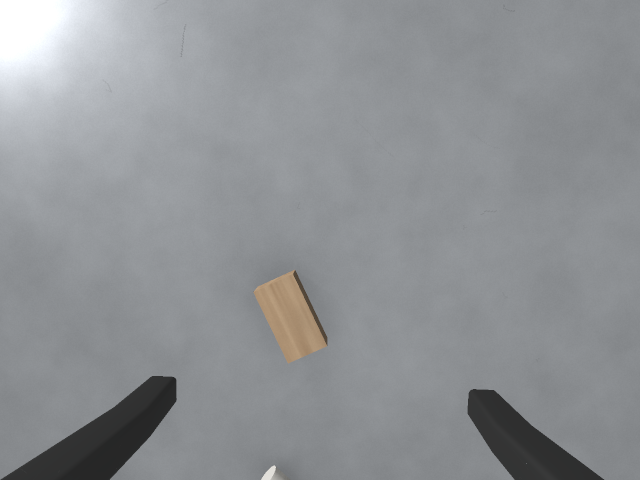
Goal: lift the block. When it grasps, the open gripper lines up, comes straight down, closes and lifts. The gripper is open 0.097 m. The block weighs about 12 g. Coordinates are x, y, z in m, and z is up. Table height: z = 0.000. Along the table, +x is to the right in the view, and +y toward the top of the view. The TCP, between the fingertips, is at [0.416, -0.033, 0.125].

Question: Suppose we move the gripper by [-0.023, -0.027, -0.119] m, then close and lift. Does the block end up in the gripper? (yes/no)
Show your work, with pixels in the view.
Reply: Open fingertips: [209, 345] and [366, 351]
Their height above the table: 0.006 m
Way in: clear.
The fingers overlap it by 0.010 m from their tips.
They meet a corner or a slope.
That's too steep for friction to hold.
Answer: no

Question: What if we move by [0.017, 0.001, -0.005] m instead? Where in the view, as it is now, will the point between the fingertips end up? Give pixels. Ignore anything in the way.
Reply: [372, 388]

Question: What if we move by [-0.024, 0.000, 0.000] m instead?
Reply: [251, 395]

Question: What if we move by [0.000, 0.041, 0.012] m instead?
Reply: [320, 283]

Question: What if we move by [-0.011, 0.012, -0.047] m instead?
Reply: [297, 321]

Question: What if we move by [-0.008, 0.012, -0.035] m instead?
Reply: [303, 327]

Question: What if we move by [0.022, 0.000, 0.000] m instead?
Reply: [388, 397]

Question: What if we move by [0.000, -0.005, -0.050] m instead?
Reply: [322, 354]
